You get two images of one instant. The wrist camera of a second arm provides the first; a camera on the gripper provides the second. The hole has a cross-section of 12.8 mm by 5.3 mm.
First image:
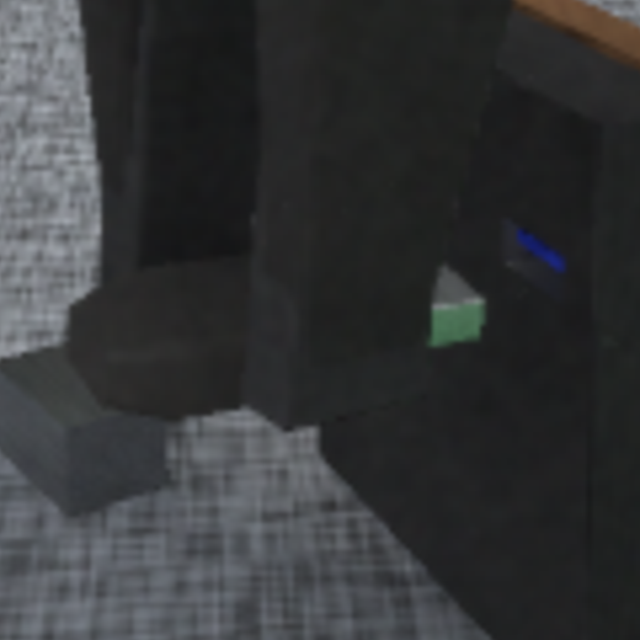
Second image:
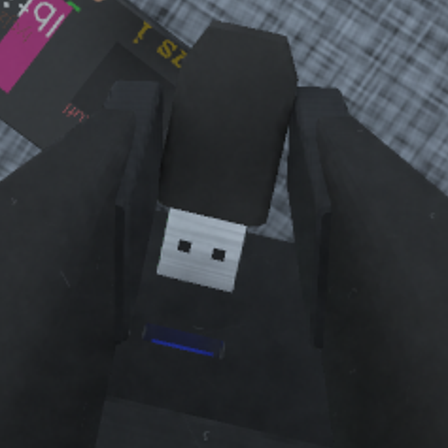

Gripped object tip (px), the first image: x=455, y=293
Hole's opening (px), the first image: x=532, y=259
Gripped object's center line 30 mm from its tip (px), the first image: x=184, y=338
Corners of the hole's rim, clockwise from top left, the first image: x=504, y=216, x=563, y=257, x=562, y=305, x=503, y=262
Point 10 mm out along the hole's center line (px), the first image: x=448, y=276
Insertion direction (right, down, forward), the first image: [0.88, -0.09, 0.47]
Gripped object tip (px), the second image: x=196, y=277
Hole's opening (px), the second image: x=184, y=340
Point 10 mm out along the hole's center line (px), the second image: x=199, y=280
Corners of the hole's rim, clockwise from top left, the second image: x=145, y=322, x=224, y=341, x=224, y=359, x=141, y=339
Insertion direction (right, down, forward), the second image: [-0.24, 0.96, 0.11]
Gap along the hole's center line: 9.5 mm
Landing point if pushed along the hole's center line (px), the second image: x=182, y=333
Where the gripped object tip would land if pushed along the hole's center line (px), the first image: x=534, y=276
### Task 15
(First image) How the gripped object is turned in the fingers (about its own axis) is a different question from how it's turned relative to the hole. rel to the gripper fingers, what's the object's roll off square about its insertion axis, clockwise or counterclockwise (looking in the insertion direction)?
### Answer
clockwise
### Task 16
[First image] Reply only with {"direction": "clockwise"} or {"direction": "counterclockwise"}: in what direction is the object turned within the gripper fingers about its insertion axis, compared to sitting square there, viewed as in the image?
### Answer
{"direction": "clockwise"}
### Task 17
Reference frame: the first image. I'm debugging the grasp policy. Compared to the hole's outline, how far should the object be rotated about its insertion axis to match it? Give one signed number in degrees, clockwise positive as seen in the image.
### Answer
-5°
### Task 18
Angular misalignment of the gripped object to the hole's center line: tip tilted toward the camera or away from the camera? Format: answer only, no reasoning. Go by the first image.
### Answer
Away
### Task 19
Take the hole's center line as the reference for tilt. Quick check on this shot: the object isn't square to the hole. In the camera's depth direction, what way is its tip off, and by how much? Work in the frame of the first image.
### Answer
Away from the camera, 3°
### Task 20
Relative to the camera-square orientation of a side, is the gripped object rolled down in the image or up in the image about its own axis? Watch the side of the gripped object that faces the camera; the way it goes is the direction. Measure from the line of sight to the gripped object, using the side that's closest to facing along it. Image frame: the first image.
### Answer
Down
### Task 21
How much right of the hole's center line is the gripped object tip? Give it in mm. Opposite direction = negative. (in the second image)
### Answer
-0.6
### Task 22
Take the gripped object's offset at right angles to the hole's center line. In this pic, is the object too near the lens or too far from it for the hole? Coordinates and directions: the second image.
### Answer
Too far
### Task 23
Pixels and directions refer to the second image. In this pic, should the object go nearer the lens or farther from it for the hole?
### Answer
Nearer
